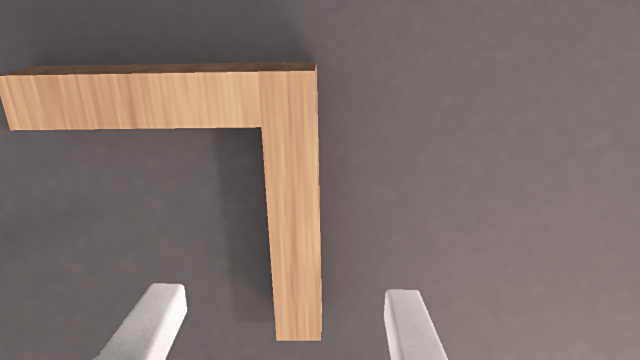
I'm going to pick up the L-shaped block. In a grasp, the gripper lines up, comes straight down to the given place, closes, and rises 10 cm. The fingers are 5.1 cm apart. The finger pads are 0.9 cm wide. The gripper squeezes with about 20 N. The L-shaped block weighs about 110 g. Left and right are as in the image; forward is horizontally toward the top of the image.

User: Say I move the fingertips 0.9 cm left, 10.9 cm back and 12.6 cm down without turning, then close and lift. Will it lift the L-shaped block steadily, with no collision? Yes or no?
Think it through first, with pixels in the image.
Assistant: Open fingertips: (251, 317) and (336, 319)
Their height above the table: 1.0 cm
Way in: clear.
The fingers overlap it by 1.8 cm from their tips.
Width at the pads: 2.4 cm
Once gripped, the pads press on it head-on.
Weight: about 110 g
Center of mass: (231, 162), 10.7 cm horizontally from the middle of where it's gripped
The pads can hold that.
Answer: Yes

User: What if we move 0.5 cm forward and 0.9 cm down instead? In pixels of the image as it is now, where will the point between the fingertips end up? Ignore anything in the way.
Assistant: (287, 266)

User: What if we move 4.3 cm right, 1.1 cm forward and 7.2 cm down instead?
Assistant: (411, 162)

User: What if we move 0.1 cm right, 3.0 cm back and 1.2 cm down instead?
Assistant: (293, 357)

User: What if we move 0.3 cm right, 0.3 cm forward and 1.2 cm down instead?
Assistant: (298, 267)

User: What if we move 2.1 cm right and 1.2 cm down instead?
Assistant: (364, 275)
